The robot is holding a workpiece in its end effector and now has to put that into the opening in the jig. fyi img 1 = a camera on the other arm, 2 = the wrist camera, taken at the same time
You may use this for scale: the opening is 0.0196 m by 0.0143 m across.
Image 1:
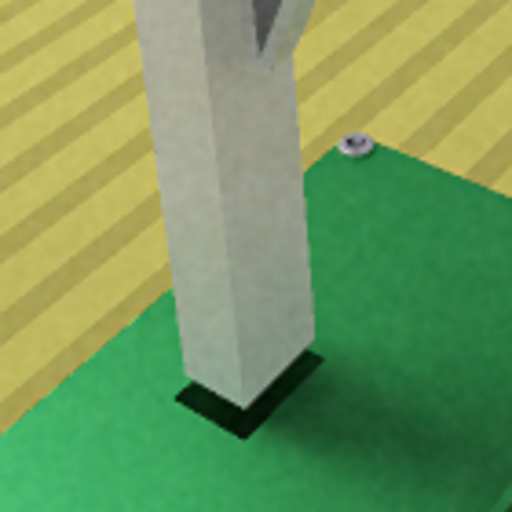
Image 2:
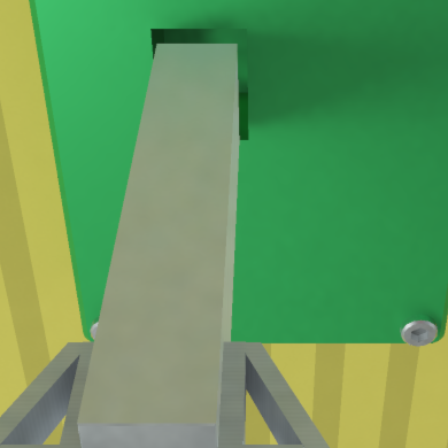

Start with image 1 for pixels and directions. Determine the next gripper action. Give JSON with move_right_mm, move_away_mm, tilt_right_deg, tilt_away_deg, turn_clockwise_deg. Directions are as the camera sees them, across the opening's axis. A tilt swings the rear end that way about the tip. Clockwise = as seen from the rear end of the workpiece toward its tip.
{"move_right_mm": -0.6, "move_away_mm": -0.6, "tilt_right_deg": 0, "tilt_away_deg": 0, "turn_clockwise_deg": 0}
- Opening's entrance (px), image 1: x=250, y=378
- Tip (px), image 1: x=251, y=357
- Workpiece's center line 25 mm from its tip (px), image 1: x=237, y=230
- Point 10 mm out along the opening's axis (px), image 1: x=244, y=330
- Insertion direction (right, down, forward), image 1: [0.06, 0.87, 0.48]
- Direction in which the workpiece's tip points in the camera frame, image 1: [0.05, 0.87, 0.48]
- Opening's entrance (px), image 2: x=201, y=86
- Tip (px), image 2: x=199, y=94
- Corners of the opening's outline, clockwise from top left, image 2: x=150, y=28, x=247, y=28, x=248, y=140, x=159, y=140
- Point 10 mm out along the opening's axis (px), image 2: x=197, y=120
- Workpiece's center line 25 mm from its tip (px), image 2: x=188, y=190
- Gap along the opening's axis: 4 mm
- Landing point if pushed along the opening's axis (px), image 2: x=201, y=82
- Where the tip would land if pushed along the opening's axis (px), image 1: x=253, y=375
